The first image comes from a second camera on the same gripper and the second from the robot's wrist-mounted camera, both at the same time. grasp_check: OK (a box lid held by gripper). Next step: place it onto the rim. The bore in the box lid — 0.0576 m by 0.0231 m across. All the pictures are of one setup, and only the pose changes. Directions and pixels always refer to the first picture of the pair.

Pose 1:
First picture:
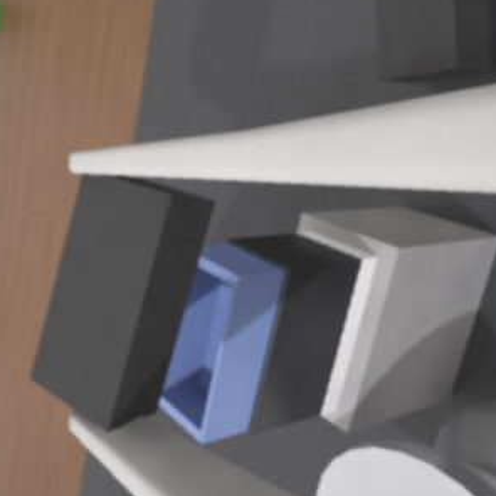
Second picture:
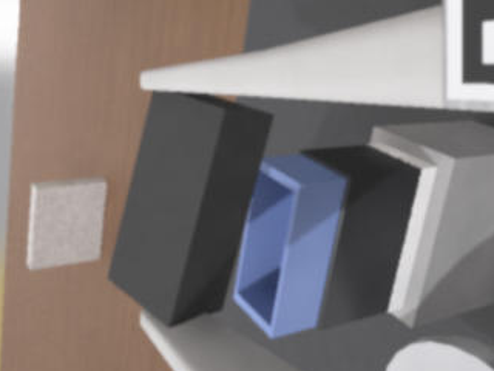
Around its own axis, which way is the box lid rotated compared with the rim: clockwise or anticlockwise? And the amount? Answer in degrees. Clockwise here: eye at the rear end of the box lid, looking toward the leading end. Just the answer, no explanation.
2.1 degrees anticlockwise

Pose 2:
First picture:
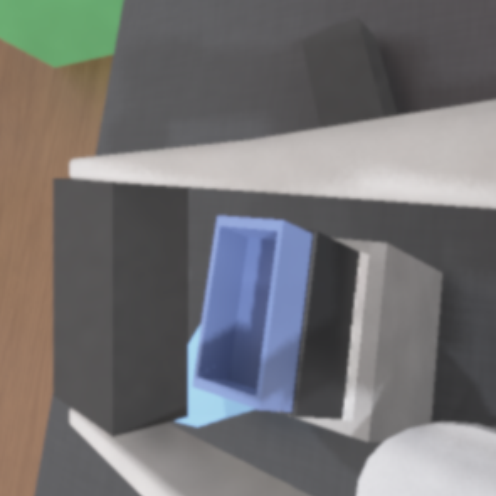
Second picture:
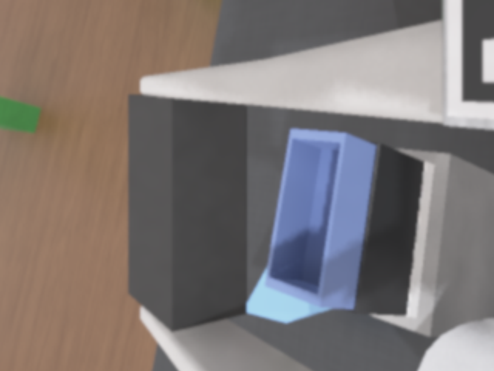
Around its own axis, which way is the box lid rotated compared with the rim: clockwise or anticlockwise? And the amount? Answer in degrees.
2.5 degrees clockwise

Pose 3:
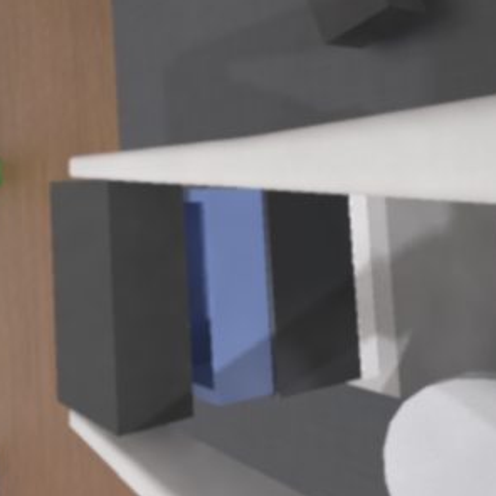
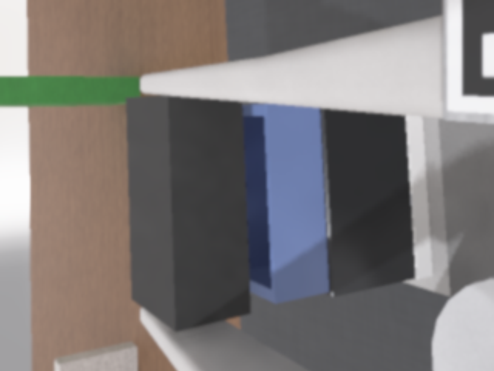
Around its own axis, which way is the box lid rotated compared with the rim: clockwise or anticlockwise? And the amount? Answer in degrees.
0.6 degrees clockwise
